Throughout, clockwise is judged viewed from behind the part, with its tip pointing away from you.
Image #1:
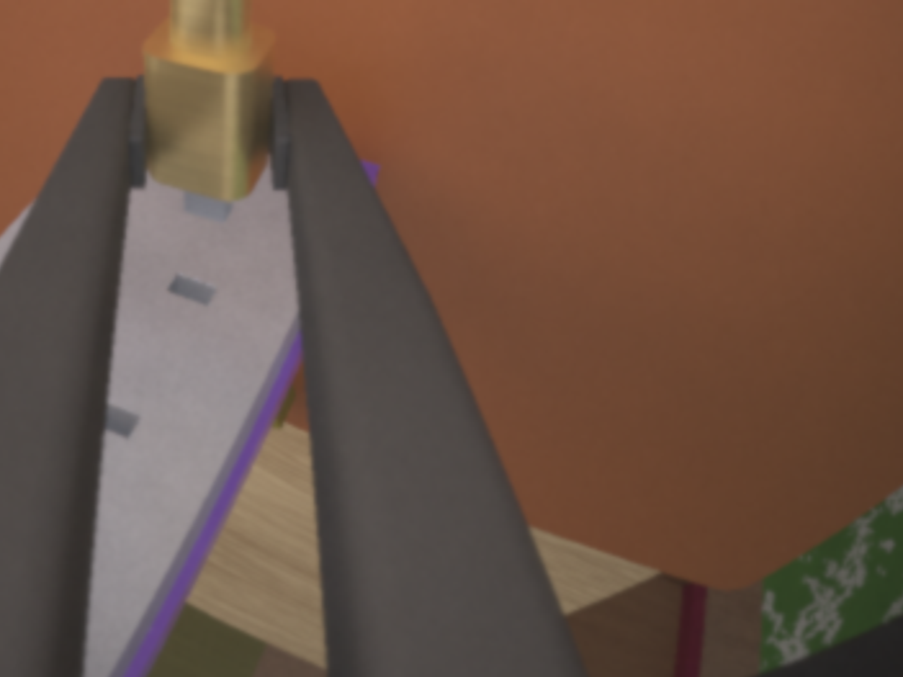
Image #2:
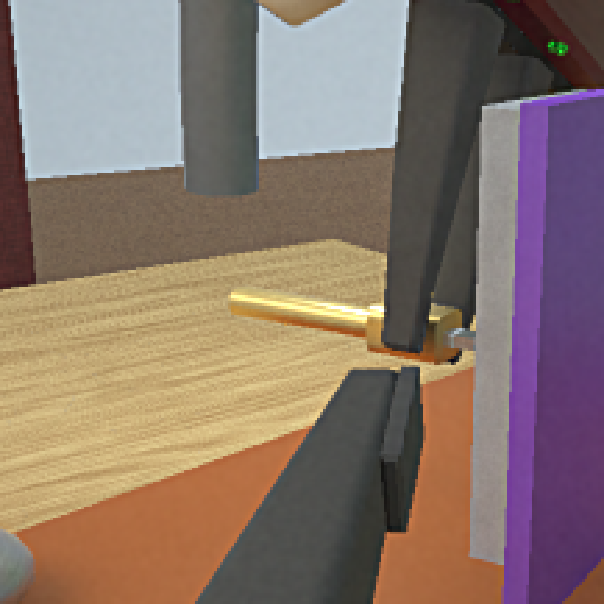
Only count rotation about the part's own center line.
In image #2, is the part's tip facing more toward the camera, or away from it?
toward
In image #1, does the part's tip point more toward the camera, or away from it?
away
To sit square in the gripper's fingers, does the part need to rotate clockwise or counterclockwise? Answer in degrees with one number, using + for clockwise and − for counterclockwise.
-22
